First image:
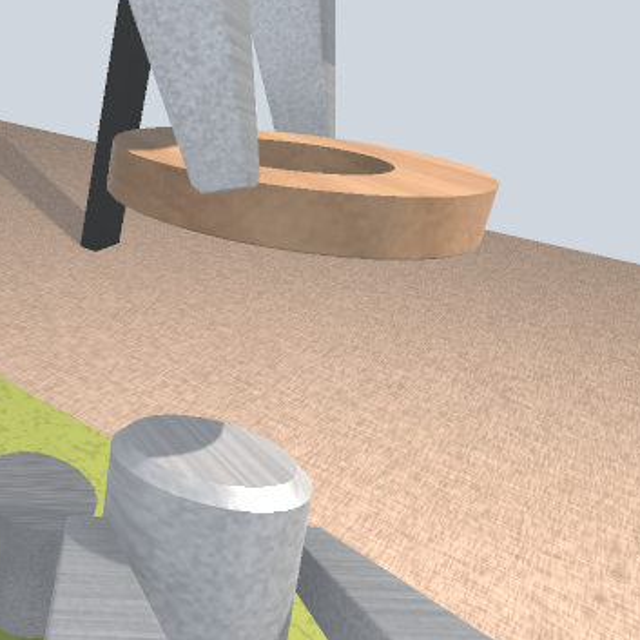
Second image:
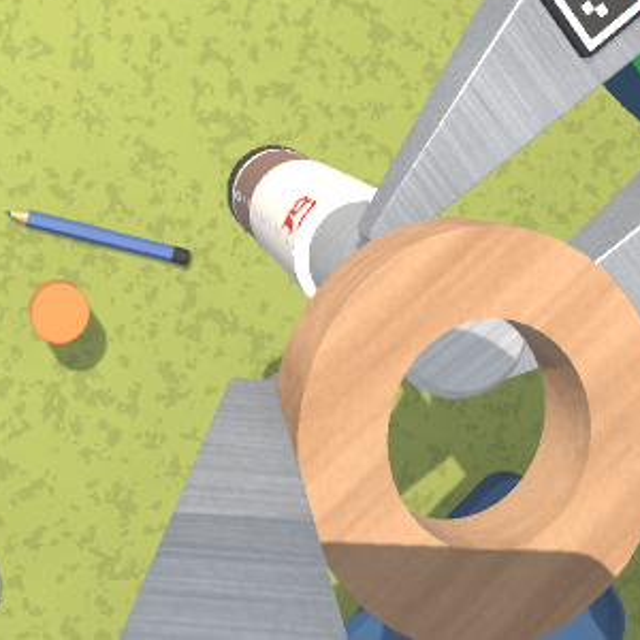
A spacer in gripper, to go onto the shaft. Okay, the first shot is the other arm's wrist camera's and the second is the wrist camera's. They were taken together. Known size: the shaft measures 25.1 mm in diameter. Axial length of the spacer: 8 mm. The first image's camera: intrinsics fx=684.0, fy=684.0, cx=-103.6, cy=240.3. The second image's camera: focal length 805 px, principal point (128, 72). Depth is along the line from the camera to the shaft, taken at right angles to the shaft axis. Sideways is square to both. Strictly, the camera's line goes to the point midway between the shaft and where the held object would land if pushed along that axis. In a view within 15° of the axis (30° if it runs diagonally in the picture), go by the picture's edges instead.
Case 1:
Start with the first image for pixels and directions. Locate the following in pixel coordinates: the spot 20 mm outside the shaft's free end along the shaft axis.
(228, 304)
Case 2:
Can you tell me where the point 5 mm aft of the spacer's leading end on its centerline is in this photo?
(281, 171)
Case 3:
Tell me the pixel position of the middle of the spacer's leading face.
(273, 205)
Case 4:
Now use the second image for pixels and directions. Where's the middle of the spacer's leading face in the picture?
(452, 410)
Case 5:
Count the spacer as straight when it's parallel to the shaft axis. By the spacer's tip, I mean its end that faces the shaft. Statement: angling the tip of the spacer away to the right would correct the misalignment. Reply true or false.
true
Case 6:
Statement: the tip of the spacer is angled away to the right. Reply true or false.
false
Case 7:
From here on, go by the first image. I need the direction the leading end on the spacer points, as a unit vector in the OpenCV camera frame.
[-0.04, 0.95, 0.32]
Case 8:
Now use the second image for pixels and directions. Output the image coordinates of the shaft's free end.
(463, 328)
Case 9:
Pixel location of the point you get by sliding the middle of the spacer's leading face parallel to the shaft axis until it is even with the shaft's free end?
(361, 322)
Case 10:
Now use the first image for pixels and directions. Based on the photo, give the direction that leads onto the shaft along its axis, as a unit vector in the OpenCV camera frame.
[-0.05, 0.98, 0.17]
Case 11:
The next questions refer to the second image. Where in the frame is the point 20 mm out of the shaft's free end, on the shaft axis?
(531, 378)
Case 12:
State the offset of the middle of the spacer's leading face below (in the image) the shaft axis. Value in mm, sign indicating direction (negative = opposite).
-1.4
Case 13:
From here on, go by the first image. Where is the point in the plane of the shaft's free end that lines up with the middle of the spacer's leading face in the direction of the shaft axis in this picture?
(243, 411)
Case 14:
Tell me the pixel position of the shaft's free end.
(208, 447)
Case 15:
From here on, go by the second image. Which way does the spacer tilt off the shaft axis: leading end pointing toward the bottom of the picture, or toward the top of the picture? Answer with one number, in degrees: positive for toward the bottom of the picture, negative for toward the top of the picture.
5
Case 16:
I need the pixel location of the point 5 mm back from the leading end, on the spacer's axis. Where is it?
(477, 425)
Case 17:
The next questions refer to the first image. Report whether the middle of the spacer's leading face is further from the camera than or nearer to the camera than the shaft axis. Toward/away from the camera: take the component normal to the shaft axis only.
Further
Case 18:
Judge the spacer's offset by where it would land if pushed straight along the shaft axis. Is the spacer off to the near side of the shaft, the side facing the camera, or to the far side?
far
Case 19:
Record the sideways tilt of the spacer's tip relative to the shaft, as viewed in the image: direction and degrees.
Left, 3°
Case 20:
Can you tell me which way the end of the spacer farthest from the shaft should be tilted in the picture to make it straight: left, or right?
Left
